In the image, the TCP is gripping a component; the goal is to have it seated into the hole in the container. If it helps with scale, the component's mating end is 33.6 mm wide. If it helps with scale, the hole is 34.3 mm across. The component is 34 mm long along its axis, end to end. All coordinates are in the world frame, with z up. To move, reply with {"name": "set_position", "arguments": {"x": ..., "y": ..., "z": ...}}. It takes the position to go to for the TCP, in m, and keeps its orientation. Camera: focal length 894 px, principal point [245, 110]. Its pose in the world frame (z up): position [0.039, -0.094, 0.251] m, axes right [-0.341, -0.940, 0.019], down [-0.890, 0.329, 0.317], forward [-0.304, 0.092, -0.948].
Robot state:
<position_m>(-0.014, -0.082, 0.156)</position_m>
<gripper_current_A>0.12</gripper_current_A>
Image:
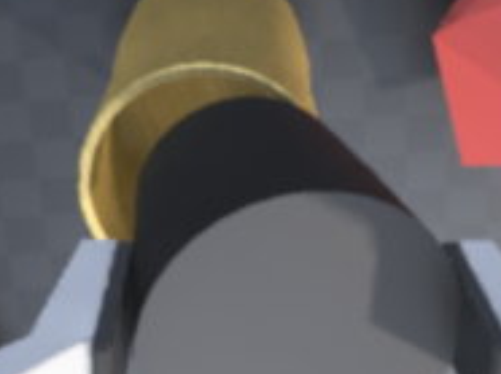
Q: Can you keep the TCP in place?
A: {"name": "set_position", "arguments": {"x": -0.014, "y": -0.082, "z": 0.156}}

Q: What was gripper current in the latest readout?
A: 0.12 A
